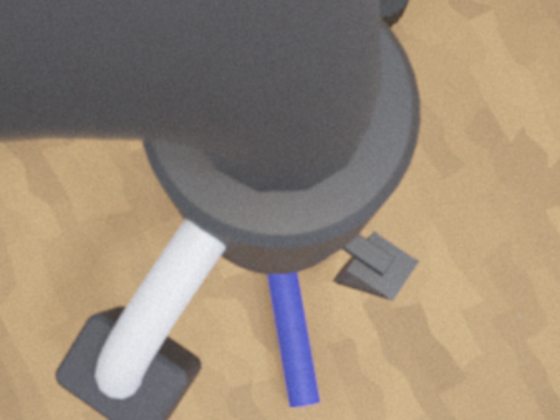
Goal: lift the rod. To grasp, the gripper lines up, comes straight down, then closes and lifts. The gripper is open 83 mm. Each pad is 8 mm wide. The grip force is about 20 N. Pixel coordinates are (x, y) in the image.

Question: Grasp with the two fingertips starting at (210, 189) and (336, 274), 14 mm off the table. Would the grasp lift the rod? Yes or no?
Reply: No
